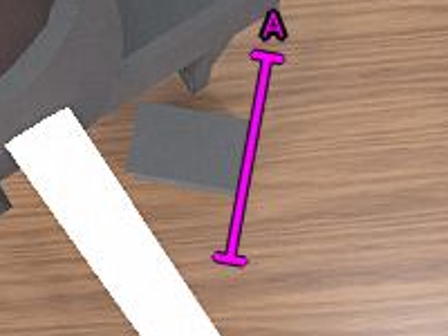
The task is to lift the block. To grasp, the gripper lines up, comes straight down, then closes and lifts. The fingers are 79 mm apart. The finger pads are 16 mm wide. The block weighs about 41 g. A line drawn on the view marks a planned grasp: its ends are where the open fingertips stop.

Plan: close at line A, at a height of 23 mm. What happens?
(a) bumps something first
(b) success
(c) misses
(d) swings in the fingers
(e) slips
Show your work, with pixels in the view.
Open fingertips: [229, 259] and [267, 56]
Way in: clear.
The fingers overlap it by 15 mm from their tips.
Width at the pads: 26 mm
Once gripped, the pads press on it head-on.
Weight: about 41 g
Center of mass: [194, 152], 20 mm horizontally from the middle of where it's gripped
The pads can hold that.
Answer: b
